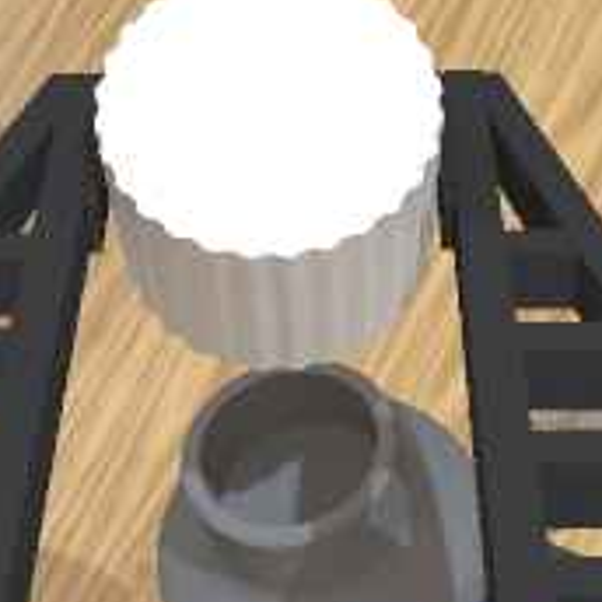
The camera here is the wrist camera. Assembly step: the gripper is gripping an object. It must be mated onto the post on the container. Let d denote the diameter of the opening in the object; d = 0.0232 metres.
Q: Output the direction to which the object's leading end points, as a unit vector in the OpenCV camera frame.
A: [-0.03, 0.46, 0.89]
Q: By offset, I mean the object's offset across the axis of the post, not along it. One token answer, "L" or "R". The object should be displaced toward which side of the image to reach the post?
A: L
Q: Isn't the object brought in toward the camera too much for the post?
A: No
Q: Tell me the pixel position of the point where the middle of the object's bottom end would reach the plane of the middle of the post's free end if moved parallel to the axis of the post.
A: (340, 413)
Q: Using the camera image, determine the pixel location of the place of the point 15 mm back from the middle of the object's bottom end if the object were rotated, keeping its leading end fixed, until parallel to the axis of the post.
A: (240, 117)
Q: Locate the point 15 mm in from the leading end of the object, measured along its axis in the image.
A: (271, 142)
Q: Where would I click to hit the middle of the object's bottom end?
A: (278, 230)
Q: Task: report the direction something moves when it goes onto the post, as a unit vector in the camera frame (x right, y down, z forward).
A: [0.15, 0.60, 0.79]
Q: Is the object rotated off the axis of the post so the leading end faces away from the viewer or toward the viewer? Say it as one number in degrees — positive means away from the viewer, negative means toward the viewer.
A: 13
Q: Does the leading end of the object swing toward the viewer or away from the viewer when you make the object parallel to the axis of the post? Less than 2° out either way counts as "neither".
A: Toward
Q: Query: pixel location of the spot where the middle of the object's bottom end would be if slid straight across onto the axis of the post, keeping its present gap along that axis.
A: (218, 266)
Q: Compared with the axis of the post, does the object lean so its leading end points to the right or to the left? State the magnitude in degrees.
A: 7° left
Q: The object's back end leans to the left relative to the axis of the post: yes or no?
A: No
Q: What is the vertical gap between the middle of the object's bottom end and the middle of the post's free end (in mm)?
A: 30.1
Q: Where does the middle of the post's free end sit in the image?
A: (288, 446)
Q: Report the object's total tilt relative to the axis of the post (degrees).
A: 15
